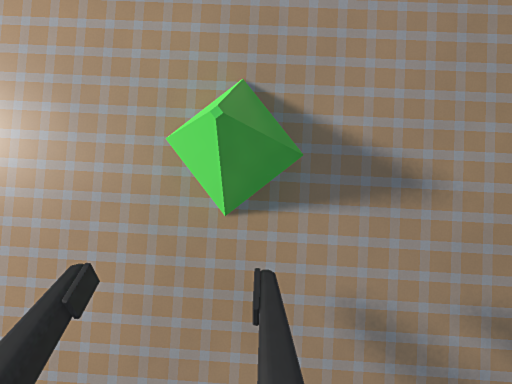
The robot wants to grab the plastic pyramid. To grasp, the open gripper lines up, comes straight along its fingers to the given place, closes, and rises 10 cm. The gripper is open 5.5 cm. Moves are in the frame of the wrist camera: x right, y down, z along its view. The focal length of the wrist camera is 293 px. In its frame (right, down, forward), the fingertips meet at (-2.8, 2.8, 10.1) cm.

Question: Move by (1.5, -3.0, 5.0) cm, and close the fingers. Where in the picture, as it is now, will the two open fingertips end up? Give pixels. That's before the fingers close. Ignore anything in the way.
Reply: (177, 186) and (284, 189)

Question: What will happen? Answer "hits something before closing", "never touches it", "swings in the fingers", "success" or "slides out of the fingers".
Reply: slides out of the fingers
